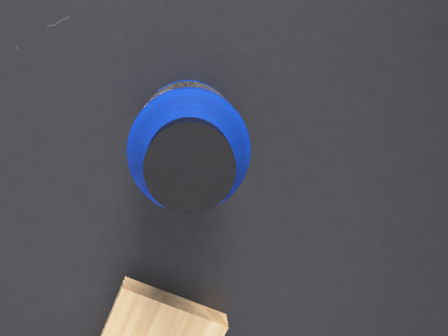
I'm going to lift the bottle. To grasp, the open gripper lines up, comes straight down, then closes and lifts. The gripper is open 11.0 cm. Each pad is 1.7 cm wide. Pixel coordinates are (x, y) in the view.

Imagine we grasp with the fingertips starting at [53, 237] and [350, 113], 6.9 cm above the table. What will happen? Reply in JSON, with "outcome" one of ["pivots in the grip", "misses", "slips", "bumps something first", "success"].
{"outcome": "success"}
